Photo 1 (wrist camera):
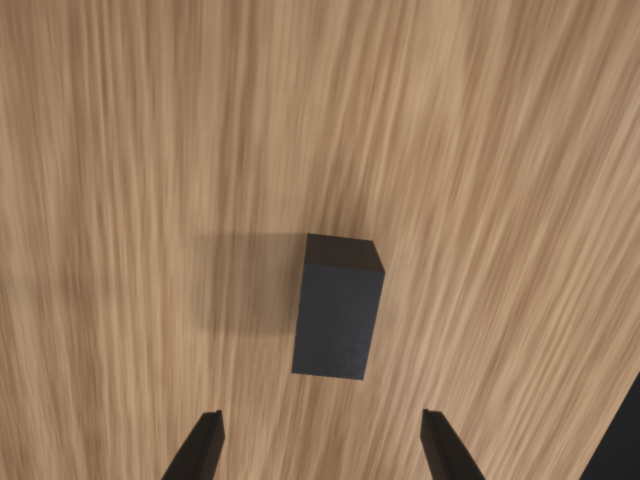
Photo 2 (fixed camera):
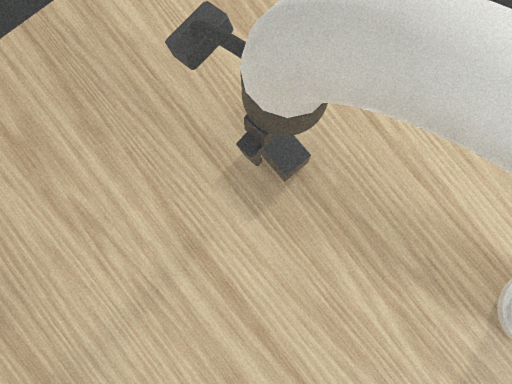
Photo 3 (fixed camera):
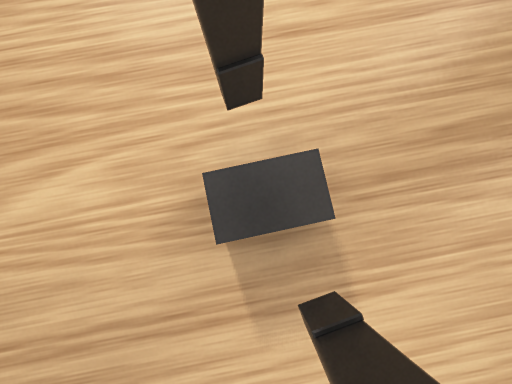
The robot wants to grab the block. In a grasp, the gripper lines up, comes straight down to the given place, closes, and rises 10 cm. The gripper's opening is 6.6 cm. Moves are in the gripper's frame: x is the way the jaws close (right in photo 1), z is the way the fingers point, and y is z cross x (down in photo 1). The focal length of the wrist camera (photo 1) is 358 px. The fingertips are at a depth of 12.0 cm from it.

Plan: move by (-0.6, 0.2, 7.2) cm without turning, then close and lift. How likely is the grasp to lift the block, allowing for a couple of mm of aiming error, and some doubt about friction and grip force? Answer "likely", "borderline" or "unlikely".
borderline

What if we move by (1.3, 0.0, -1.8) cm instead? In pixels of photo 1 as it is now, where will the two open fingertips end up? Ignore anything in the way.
(253, 475) and (483, 474)
